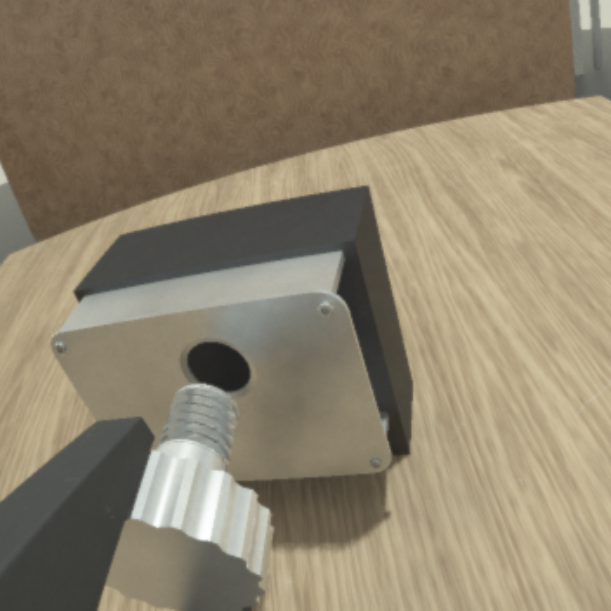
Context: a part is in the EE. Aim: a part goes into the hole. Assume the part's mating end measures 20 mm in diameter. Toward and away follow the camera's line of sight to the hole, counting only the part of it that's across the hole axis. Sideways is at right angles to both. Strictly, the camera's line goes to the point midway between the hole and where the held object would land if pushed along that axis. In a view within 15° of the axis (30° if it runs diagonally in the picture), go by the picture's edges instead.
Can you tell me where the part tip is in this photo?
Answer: (207, 407)
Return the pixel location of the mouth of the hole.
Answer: (217, 370)
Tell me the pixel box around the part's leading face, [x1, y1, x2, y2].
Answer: [176, 384, 237, 428]
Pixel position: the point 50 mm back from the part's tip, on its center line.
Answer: (165, 565)
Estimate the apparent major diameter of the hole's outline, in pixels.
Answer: 67 px
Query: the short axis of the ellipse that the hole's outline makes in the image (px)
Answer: 47 px
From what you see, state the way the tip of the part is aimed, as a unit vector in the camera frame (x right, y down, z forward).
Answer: [-0.05, -0.67, 0.74]
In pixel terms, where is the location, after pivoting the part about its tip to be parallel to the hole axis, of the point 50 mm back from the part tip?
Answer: (152, 559)
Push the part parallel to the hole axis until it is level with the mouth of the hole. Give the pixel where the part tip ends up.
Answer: (222, 369)
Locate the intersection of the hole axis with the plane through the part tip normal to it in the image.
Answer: (202, 407)
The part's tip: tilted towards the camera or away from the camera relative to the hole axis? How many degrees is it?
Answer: Towards, 0.7°
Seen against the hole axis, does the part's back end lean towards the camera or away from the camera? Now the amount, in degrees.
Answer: Away, 0.7°
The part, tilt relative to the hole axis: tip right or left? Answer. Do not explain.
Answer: Left
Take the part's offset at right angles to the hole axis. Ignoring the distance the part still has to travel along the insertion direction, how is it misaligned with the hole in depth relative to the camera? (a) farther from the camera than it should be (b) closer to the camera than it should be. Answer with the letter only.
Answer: b
